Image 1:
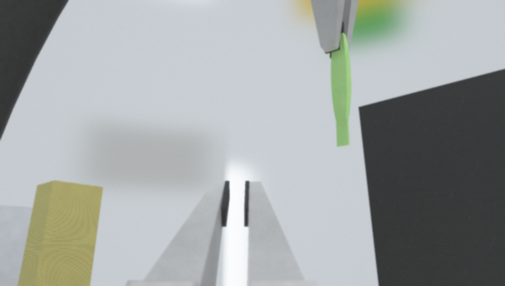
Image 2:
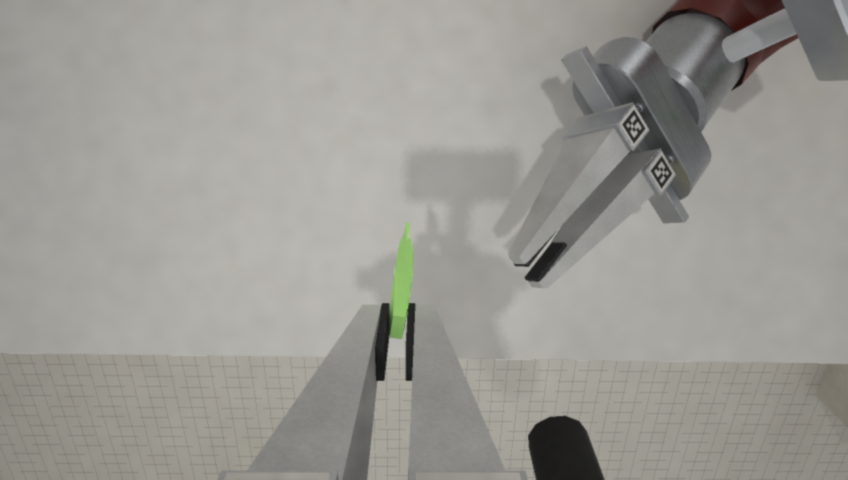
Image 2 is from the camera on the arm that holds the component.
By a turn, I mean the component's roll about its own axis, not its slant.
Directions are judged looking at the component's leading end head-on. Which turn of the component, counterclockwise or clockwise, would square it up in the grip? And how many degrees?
clockwise, 9°
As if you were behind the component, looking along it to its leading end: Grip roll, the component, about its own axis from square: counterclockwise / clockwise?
clockwise
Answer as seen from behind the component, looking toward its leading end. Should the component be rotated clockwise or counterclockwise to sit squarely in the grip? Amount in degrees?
counterclockwise, 9°
